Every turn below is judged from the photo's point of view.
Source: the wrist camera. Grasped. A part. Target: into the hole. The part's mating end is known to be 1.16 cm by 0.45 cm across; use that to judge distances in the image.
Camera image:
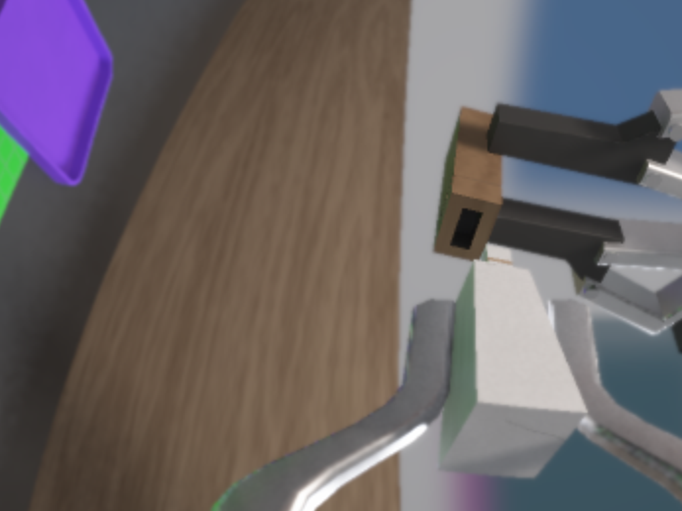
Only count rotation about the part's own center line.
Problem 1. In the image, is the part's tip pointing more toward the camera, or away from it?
away
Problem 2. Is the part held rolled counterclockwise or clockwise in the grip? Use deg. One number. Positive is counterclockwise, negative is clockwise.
-20
